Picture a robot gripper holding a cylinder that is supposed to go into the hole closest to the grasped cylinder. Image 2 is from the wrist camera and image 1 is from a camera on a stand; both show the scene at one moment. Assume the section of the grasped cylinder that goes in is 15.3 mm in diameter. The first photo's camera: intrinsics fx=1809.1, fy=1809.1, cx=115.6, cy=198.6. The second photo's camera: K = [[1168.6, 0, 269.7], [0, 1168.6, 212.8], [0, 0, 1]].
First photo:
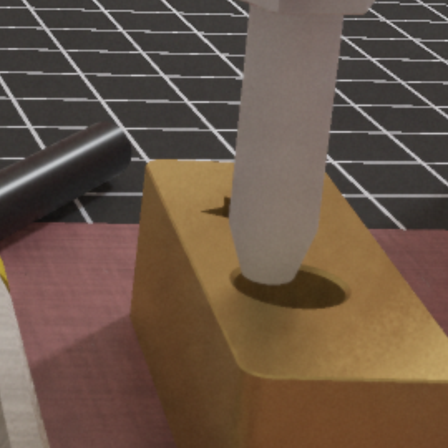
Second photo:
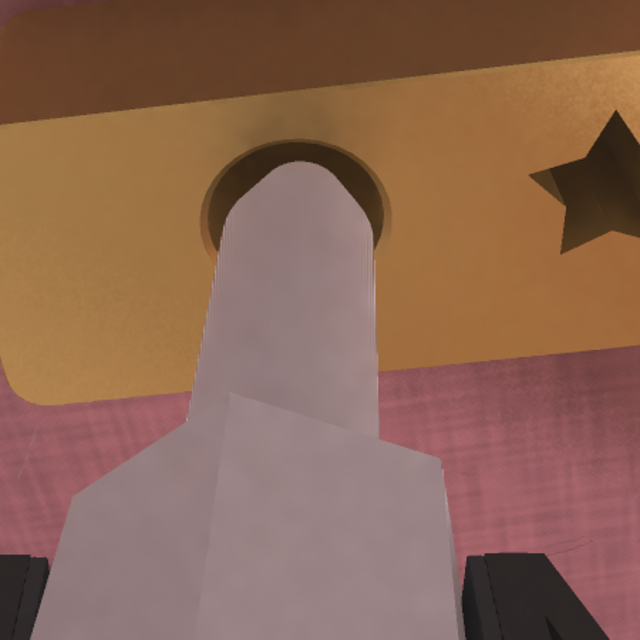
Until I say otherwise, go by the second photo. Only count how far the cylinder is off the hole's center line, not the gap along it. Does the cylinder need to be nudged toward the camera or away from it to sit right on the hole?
Away from it
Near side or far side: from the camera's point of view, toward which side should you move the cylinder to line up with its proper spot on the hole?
Far side
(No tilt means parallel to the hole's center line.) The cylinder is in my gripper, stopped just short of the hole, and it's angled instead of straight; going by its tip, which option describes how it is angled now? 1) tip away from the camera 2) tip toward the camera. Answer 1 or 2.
1
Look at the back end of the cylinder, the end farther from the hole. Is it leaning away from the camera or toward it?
Toward it
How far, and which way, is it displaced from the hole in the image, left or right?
0.7 mm right
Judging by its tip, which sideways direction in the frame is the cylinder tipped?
Right
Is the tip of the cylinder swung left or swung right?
It's swung right.
